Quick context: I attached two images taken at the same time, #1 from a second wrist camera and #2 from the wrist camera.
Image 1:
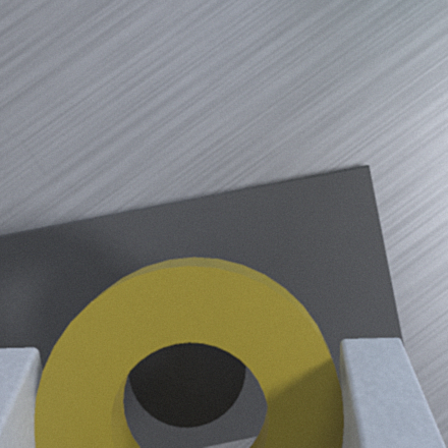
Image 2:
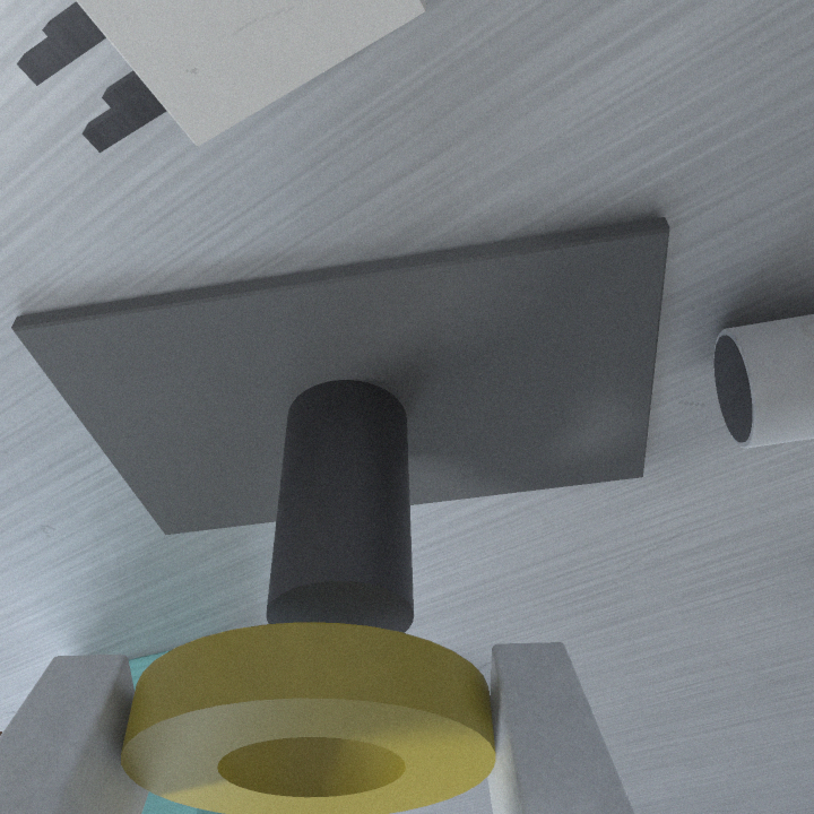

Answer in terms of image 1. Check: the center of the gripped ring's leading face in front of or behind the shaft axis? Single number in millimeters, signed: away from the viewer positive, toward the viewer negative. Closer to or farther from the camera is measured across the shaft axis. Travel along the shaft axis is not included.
0.0
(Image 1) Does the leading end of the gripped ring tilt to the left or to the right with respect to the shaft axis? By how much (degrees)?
0.0°
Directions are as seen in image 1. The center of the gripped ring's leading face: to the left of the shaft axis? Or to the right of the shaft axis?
Right
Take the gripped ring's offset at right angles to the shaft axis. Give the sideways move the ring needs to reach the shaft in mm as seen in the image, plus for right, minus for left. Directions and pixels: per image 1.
-2.7 mm
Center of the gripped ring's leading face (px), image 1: [195, 399]
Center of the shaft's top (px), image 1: [187, 368]
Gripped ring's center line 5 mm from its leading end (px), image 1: [192, 413]
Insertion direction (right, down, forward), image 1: [-0.03, 0.03, 1.00]
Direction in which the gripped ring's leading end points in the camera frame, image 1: [-0.03, 0.03, 1.00]
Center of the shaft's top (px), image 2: [340, 618]
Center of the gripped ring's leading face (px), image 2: [316, 701]
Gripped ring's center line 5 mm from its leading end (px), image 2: [314, 743]
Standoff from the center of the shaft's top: 11.4 mm
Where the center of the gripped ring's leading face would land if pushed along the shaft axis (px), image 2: [321, 615]
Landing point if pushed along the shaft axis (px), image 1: [202, 373]
